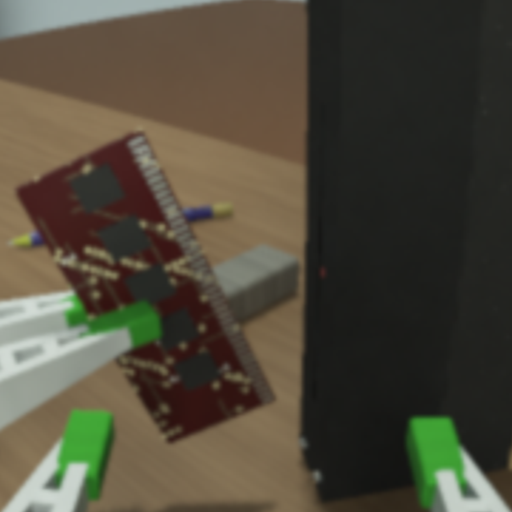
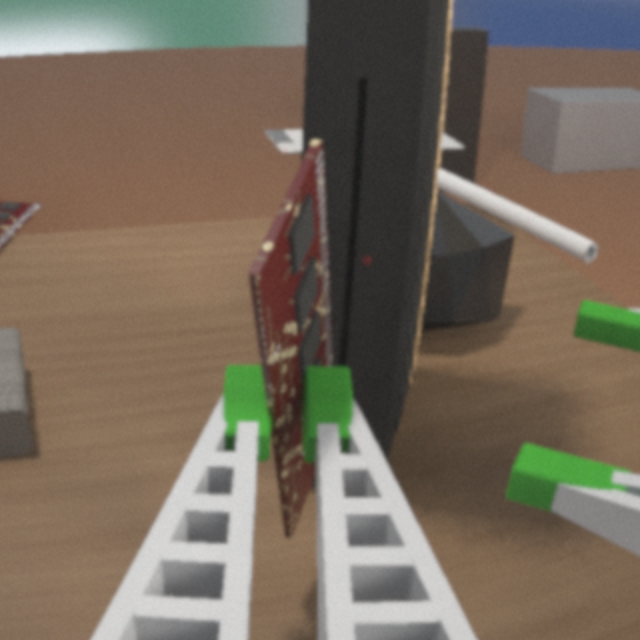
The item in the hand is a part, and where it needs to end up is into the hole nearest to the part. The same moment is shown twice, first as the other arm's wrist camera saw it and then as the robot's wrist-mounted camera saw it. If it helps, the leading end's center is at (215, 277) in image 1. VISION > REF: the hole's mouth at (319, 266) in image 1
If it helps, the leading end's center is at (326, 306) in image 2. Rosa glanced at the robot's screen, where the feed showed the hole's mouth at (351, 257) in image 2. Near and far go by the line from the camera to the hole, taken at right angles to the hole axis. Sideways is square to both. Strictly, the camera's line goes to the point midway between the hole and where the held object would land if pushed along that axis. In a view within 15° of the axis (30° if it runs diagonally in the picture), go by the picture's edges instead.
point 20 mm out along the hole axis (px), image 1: (240, 274)
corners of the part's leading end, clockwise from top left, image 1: (145, 134), (273, 391), (274, 395), (145, 137)
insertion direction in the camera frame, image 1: [0.99, -0.10, 0.13]
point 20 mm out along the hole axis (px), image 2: (332, 294)
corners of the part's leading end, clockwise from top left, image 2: (313, 147), (322, 148), (334, 418), (327, 416)
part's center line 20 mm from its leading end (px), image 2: (296, 383)
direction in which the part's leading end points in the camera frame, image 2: [0.36, -0.63, 0.69]
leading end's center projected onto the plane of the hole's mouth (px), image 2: (351, 257)
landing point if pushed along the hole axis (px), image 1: (319, 265)
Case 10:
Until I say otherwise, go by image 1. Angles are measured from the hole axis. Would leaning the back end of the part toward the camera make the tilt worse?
No
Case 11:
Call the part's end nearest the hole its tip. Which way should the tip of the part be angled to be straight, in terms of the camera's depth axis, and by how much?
Away from the camera, 13°
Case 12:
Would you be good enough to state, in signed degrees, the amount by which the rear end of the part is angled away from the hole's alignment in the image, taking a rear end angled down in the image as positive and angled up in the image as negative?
+18°
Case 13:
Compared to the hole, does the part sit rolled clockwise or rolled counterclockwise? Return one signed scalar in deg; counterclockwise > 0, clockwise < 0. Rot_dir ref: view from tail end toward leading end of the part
0
